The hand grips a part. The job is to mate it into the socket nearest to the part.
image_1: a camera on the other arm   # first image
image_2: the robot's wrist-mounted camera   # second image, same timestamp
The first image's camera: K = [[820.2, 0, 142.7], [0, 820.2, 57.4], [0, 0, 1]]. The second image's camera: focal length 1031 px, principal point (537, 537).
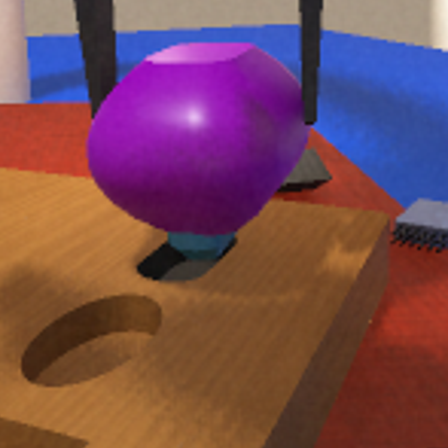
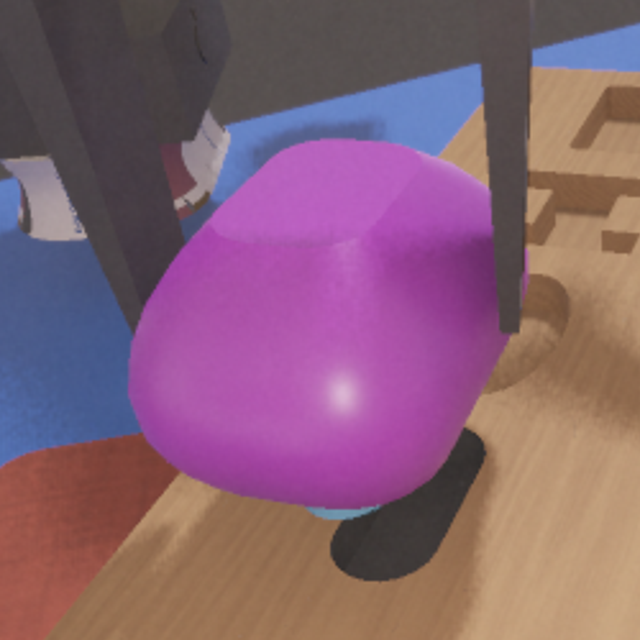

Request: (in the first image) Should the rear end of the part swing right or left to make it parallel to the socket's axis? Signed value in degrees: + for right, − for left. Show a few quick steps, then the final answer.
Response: Lower end at (210, 244)
30 mm back along its center line: (204, 114)
If it were straight, that would be at (209, 113)
The difference has a component of 5.3 px left
At about 4.58 px/mm, that's 5.3 / 4.58 = 1.2 mm
Its rear end leans asin(1.2 / 30) = 2° that way, so its lower end points right
Final answer: 2
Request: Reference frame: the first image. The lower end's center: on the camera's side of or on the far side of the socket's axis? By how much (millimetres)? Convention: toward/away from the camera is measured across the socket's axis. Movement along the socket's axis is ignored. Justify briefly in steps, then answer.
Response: The first image: lower end at (210, 244), socket at (188, 253)
The second image: lower end at (374, 474), socket at (411, 496)
Let g be the gap along the axis, d the offset away from the first image's camera, and s the offset to the right in the first image
s ≈ 5.0 mm
In the first image it looks 1.8 mm out along the axis: 0.93 g + 0.35 d = 1.8
In the second image it looks 4.2 mm out along the axis: 0.75 g - 0.66 d + 0.1 s = 4.2
Solving: g = 2.8 mm, d = -2.4 mm
Final answer: Camera's side, 2.4 mm
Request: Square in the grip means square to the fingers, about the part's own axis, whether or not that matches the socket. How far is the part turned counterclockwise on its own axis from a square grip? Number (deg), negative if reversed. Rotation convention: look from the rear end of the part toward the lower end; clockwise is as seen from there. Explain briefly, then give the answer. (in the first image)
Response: Across its lower end, its midline runs from (195, 243) to (226, 246)
Square in the fingers, that would run from (194, 244) to (227, 244)
So it's rolled about 14° clockwise
Final answer: -14
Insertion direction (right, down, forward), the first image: [0.02, 0.99, 0.13]
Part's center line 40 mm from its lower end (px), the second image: (326, 218)
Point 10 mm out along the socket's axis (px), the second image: (399, 444)
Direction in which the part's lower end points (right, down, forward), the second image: [0.03, 0.73, 0.69]
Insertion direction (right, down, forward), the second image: [0.07, 0.70, 0.71]
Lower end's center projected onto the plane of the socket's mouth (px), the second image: (378, 489)
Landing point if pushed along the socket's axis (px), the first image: (211, 257)
